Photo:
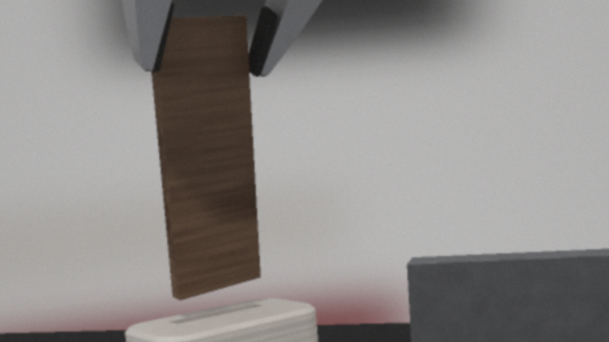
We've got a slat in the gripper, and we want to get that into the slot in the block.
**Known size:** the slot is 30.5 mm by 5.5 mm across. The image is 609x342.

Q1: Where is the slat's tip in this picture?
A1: (218, 287)
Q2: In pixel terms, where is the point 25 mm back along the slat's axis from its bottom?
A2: (212, 206)
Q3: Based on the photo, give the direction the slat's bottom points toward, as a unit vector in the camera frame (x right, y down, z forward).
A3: [0.03, 0.95, 0.32]
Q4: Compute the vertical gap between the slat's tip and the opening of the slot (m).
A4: 0.0075
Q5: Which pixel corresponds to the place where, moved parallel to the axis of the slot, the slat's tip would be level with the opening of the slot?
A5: (220, 311)
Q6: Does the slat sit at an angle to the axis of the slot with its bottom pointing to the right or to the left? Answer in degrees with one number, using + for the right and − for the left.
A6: -1
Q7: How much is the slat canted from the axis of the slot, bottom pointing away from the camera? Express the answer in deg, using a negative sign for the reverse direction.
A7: 11
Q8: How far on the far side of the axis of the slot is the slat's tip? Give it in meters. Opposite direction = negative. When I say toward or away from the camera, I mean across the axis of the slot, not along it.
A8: 0.0023
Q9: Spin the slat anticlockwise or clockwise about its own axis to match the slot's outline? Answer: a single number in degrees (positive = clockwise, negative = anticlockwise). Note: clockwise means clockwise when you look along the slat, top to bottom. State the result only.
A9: 0
